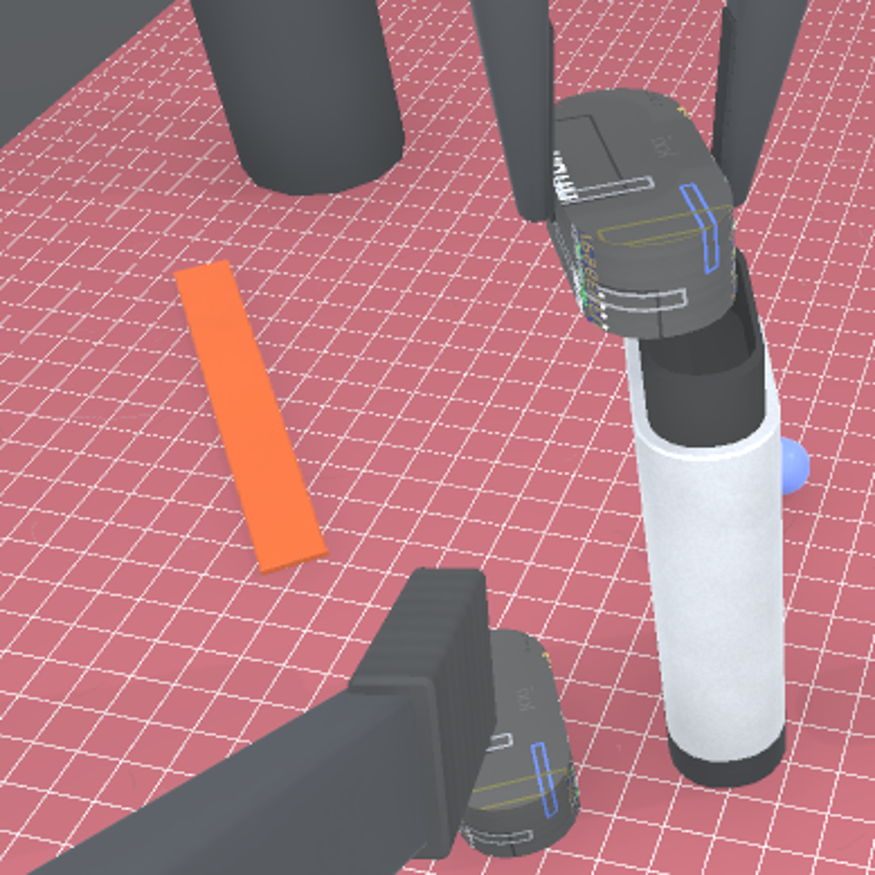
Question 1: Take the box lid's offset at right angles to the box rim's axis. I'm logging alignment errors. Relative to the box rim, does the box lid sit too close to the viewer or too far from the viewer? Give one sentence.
It sits too far from the viewer.

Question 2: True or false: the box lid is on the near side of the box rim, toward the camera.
False

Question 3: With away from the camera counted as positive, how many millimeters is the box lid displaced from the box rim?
7 mm

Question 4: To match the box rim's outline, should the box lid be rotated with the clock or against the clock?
with

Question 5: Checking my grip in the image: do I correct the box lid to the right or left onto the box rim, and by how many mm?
Right, 10 mm

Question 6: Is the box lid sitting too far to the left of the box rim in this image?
Yes

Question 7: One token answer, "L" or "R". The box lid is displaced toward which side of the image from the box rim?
L
